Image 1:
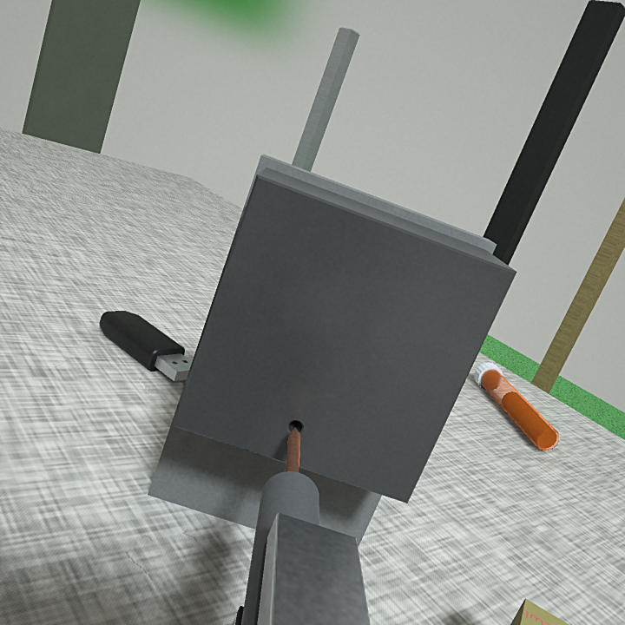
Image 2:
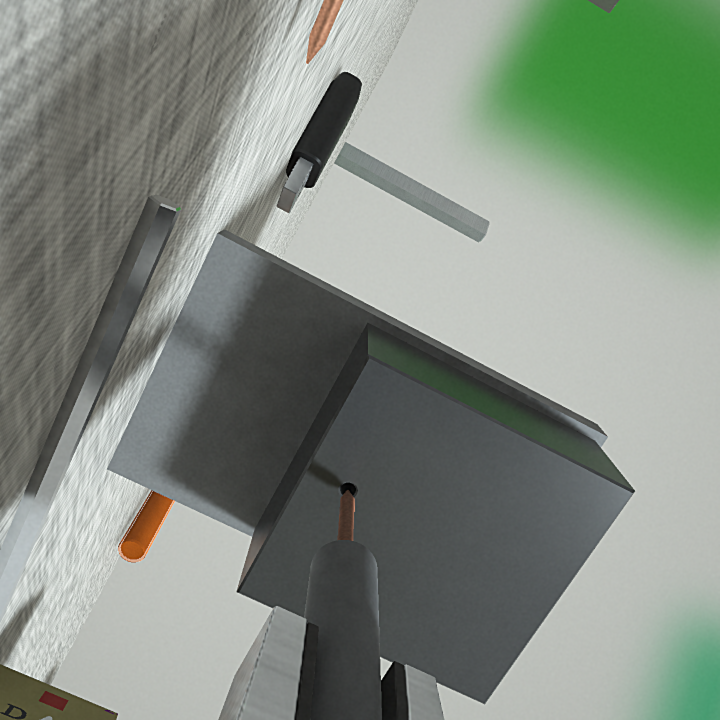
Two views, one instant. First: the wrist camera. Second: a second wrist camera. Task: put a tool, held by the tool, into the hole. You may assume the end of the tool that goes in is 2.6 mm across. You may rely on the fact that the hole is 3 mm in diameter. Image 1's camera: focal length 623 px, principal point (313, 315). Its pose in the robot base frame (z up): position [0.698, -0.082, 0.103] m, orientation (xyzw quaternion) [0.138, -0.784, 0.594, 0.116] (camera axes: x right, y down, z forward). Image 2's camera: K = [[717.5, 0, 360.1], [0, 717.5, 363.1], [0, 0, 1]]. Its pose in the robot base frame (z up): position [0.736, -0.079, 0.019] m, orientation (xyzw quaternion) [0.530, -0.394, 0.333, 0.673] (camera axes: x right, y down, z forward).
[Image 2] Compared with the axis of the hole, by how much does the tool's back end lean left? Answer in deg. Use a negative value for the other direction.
0

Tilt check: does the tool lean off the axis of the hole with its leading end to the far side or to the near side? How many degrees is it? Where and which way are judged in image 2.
0 degrees

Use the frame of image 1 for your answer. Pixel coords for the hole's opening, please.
(295, 427)

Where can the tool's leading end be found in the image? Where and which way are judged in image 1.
(295, 428)

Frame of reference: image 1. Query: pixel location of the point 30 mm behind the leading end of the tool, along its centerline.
(289, 510)

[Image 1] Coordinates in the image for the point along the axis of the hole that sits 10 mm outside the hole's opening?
(293, 450)

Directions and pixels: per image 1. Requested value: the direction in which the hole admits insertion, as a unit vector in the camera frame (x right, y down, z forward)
[0.01, -0.28, 0.96]

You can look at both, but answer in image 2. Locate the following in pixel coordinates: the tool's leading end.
(347, 490)

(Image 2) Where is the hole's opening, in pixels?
(348, 490)

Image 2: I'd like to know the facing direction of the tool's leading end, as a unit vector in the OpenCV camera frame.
[0.01, -0.28, 0.96]

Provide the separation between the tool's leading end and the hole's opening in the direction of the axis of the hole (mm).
0.2 mm

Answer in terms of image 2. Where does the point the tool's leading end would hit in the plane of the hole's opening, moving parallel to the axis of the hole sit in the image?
(347, 490)

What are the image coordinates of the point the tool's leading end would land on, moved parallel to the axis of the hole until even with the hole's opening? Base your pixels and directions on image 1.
(295, 427)
